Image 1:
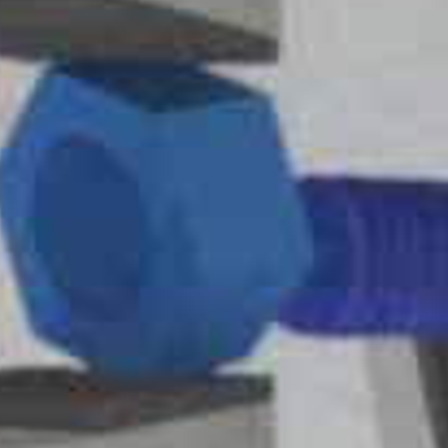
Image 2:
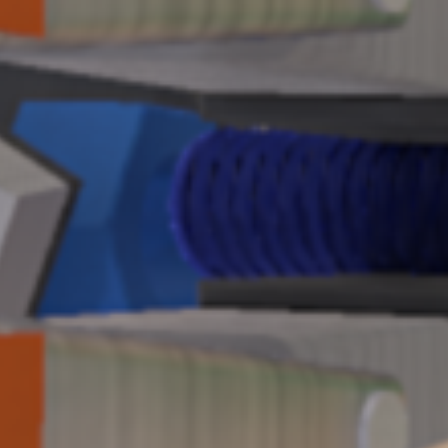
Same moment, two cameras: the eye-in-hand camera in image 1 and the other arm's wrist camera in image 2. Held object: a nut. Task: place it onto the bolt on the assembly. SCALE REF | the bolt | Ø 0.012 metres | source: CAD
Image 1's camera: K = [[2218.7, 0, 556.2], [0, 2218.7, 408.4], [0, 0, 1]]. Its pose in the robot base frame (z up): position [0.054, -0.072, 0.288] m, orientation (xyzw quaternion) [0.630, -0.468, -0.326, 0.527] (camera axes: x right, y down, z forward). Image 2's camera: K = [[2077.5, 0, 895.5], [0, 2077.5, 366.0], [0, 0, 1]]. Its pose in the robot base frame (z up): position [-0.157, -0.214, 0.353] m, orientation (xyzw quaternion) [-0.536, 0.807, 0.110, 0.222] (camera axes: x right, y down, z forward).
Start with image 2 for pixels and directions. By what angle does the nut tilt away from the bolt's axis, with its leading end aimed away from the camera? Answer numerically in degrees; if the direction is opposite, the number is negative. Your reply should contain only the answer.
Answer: +11
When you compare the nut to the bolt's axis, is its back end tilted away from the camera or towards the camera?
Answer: towards
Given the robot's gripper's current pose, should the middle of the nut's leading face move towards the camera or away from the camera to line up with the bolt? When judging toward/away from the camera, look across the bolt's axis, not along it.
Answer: towards
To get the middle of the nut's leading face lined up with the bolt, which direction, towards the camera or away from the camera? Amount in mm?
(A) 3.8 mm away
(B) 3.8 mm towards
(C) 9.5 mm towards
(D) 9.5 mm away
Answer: B
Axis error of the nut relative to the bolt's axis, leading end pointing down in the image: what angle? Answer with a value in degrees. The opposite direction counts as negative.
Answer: 0
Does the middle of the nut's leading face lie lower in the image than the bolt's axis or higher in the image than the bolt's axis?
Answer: lower
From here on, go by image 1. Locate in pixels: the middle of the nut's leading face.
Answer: (207, 205)
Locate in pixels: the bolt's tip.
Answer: (303, 256)
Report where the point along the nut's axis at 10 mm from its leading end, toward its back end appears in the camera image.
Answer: (92, 229)
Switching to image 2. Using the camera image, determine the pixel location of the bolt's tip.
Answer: (217, 205)
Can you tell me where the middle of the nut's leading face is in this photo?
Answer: (181, 232)
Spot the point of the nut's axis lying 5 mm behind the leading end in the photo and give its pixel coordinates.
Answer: (121, 231)
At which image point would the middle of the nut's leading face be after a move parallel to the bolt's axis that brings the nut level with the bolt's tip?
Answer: (248, 234)
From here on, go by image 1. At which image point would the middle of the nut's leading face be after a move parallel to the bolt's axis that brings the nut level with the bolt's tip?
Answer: (277, 207)
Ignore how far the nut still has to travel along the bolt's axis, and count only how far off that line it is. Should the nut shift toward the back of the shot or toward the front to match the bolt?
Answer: Toward the front
